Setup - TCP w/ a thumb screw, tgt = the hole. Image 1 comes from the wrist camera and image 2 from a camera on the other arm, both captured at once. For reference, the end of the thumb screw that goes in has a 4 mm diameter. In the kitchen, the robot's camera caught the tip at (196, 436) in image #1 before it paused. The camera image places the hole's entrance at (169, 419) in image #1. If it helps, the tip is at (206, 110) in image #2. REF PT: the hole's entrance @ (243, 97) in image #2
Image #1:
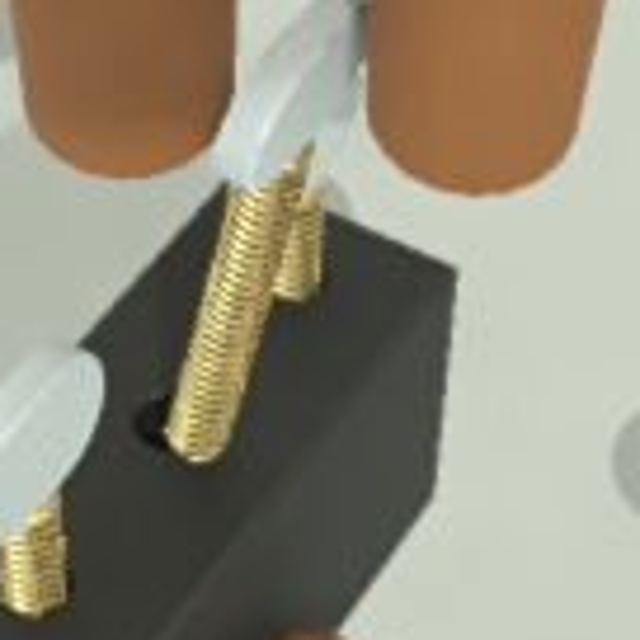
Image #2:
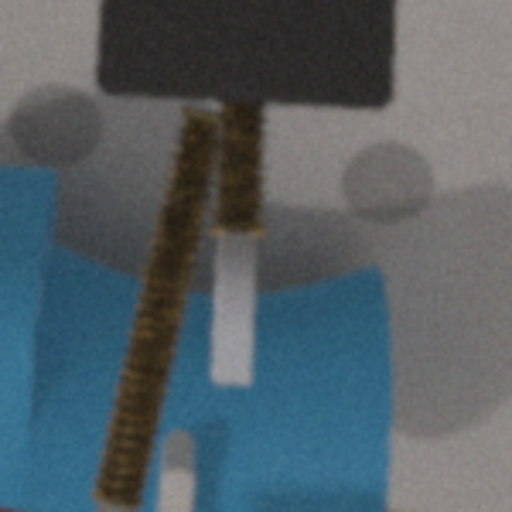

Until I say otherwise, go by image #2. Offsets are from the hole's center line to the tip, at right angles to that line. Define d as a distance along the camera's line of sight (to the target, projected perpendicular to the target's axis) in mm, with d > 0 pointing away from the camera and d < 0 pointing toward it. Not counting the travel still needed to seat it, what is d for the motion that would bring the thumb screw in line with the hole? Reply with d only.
1
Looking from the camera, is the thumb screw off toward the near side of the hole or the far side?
Near side
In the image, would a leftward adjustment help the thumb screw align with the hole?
No
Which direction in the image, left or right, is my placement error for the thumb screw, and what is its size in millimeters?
Left, 3 mm
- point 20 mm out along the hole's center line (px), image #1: (169, 201)
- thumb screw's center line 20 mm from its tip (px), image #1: (253, 240)
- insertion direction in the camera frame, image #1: [0.02, 0.76, 0.64]
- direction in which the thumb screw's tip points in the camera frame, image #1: [-0.14, 0.70, 0.70]
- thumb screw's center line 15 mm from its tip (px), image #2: (159, 312)
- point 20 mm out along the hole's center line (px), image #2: (231, 372)
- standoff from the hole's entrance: 1 mm
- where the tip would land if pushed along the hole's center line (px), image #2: (206, 95)
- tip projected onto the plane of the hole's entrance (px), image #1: (196, 448)
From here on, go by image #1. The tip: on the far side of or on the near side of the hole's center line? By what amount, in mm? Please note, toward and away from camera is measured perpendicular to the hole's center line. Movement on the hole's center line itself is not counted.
2 mm to the near side
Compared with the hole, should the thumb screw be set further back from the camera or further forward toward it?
Further back
